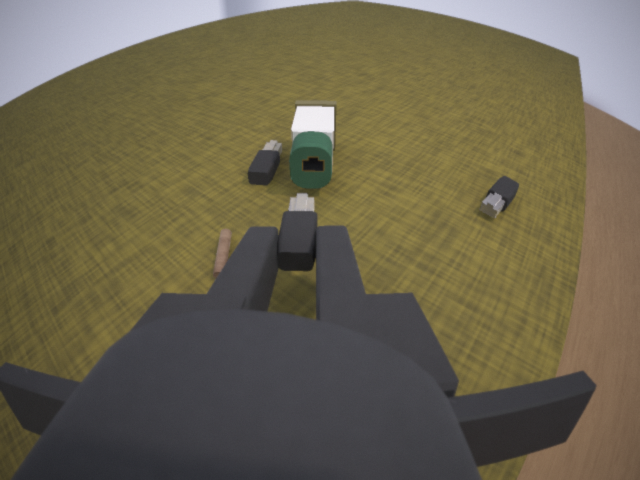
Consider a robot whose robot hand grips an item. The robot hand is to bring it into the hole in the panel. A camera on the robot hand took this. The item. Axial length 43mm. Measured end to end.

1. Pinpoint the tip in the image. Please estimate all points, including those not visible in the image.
(302, 202)
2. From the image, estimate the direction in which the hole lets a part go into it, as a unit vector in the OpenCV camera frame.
[0.04, -0.71, 0.71]
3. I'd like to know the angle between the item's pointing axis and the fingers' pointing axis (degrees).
21
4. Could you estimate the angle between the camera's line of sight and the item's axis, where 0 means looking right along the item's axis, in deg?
34
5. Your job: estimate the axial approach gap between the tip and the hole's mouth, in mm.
37.5
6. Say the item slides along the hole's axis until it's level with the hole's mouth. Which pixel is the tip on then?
(307, 162)
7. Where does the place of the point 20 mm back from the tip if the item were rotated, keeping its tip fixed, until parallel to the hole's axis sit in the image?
(299, 230)
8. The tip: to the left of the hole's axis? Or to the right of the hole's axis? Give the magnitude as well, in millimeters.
3.2 mm left
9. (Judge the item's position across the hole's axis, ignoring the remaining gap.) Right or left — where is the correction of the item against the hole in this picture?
Right
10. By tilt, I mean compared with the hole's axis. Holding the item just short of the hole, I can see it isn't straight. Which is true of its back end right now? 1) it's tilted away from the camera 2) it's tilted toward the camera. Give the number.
2
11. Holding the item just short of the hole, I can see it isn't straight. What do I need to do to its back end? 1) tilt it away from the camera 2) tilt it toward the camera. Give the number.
1
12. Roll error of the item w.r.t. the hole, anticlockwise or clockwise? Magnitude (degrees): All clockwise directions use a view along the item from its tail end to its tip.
0 degrees
